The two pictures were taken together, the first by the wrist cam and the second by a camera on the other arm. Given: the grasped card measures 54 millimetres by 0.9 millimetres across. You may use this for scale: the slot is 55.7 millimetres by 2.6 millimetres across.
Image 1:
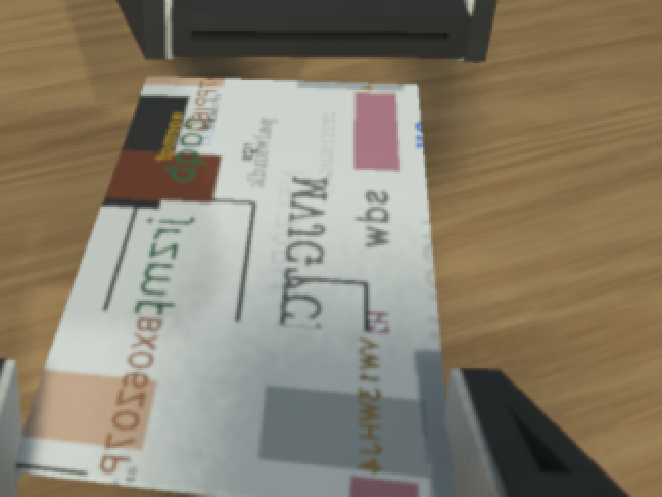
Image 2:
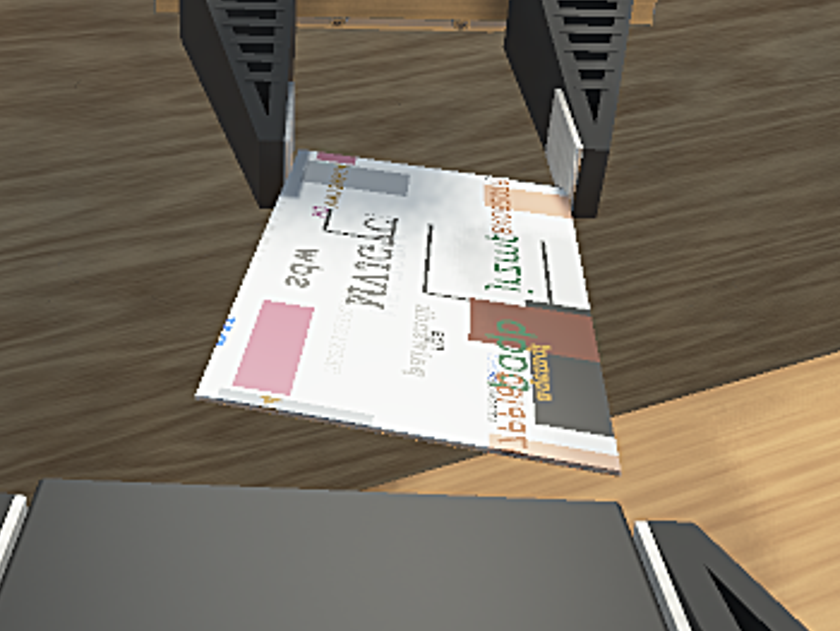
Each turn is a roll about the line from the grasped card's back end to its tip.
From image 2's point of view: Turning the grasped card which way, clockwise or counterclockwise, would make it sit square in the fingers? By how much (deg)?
counterclockwise, 3.9 degrees
